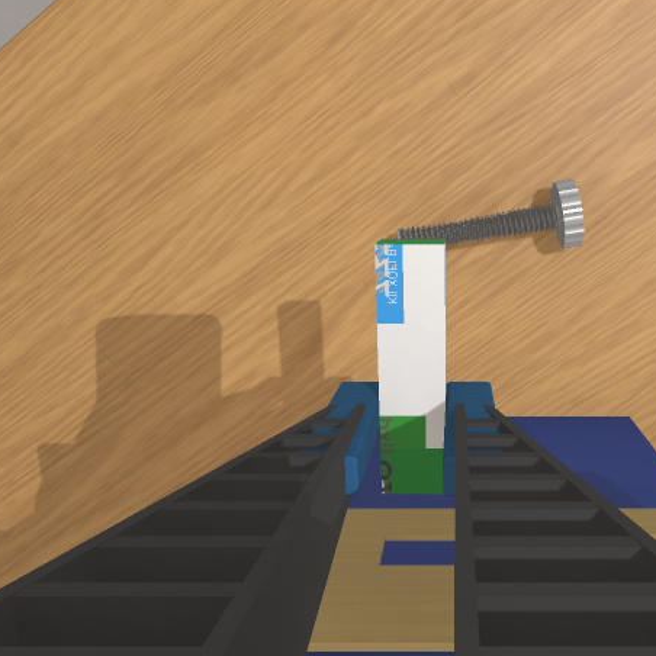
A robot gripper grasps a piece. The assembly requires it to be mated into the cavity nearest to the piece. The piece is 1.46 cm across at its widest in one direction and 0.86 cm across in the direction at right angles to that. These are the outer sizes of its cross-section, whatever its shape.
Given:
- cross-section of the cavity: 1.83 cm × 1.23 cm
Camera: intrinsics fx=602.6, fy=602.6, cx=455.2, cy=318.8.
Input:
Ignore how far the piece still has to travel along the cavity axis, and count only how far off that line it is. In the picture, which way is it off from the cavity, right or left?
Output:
left
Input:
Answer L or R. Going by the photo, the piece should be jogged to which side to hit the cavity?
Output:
R
